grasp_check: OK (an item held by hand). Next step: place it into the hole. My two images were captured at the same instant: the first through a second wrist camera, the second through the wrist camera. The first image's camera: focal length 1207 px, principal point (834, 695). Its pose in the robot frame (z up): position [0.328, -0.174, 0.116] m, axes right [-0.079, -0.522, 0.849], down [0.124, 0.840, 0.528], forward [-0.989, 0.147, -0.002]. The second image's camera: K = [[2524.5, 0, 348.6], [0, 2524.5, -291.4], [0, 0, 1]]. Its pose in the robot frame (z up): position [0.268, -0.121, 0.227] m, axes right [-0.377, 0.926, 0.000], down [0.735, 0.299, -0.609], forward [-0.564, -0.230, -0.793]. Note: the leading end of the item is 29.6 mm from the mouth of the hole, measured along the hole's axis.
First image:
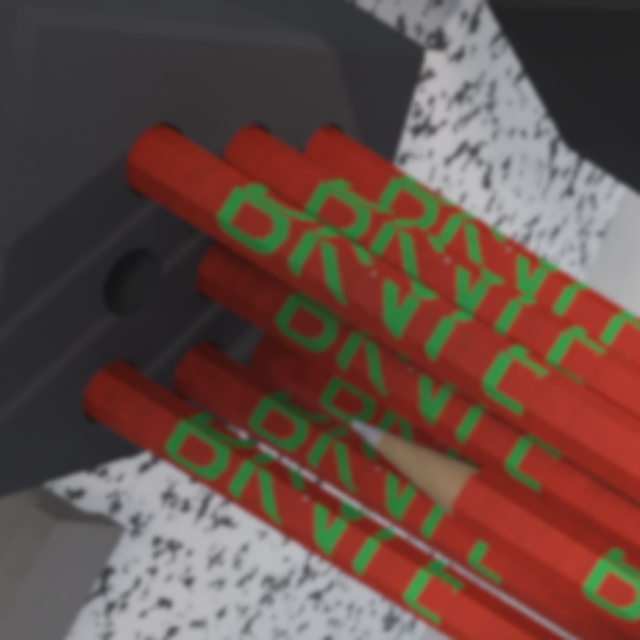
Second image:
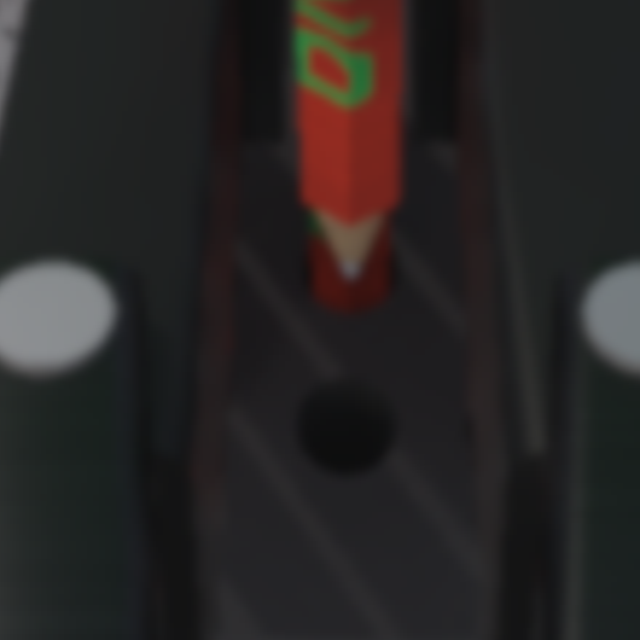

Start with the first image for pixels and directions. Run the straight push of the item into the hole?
Yes. It's lined up and straight, so slide it straight in.
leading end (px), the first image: (354, 423)
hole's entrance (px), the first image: (133, 282)
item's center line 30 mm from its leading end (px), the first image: (578, 563)
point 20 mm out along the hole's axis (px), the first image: (283, 375)
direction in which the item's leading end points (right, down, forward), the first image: [-0.85, -0.53, 0.01]
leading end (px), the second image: (351, 273)
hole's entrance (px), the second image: (346, 426)
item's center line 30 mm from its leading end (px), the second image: (350, 75)
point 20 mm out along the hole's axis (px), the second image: (346, 326)
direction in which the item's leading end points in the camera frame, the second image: [0.00, 0.60, 0.80]
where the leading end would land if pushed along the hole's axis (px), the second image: (351, 425)
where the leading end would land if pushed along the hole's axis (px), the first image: (132, 286)

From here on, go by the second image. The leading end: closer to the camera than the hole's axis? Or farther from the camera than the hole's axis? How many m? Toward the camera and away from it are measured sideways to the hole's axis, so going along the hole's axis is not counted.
0.0000 m
